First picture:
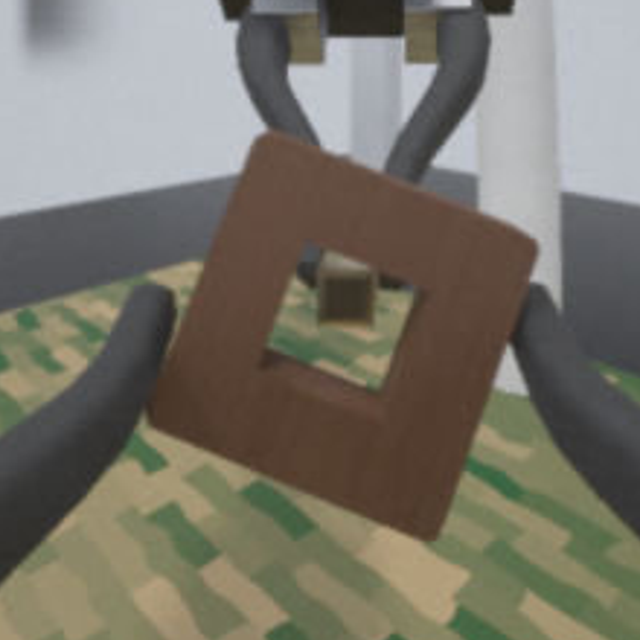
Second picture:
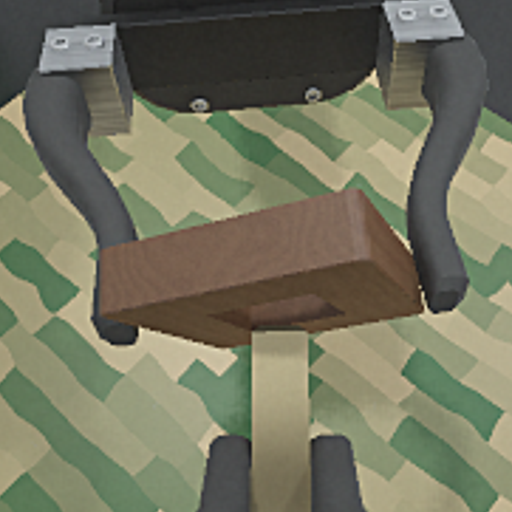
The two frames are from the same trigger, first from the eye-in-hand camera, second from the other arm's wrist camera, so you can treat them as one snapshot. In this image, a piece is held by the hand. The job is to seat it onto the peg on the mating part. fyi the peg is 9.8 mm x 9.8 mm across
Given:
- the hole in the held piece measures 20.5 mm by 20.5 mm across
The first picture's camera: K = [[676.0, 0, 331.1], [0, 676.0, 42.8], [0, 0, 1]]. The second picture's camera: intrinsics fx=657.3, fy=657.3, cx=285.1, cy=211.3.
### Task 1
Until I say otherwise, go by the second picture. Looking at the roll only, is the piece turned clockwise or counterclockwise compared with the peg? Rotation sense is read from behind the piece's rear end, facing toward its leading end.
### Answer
clockwise

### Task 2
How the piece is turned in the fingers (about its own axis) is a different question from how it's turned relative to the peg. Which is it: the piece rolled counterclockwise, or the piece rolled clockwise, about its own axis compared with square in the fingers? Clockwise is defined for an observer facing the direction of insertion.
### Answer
clockwise
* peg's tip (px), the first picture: (344, 299)
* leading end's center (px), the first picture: (343, 309)
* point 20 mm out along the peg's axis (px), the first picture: (332, 337)
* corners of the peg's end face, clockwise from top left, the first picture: (323, 277), (365, 278), (365, 321), (324, 320)
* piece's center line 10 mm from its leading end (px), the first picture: (344, 328)
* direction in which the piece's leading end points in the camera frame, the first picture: [0.01, 0.10, 1.00]
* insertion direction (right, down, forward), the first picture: [0.10, 0.10, 0.99]
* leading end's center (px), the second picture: (279, 314)
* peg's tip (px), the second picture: (279, 329)
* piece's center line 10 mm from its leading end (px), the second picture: (274, 263)
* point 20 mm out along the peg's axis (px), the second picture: (279, 227)
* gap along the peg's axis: 3.0 mm
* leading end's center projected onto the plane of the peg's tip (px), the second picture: (279, 330)
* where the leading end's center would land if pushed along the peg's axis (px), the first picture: (345, 304)
